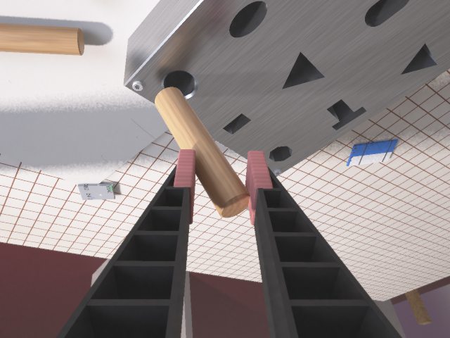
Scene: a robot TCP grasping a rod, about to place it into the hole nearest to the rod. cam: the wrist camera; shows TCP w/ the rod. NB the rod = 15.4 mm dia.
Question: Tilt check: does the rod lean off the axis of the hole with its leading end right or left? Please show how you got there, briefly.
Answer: Leading end at [168, 98]
50 mm back along its center line: [210, 165]
If it were straight, that would be at [169, 173]
The difference has a component of 40.7 px right
At about 2.27 px/mm, that's 40.7 / 2.27 = 17.9 mm
Its rear end leans asin(17.9 / 50) = 21° that way, so its leading end points left
Answer: Left
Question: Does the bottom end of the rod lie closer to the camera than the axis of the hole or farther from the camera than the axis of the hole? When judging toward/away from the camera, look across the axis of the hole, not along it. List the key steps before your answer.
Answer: Leading end at [168, 98], hole at [179, 85]
Gap along the axis ≈ 8.9 mm
Pushed straight in, it lands at [167, 87]
Its miss has a component of 2.0 px farther from the camera
Scale that way ≈ 1.49 px/mm
Offset = 2.0 / 1.49 = 1.3 mm
Answer: Farther
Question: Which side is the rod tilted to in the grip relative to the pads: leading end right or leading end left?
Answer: Left
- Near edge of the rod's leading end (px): [167, 87]
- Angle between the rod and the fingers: 33°
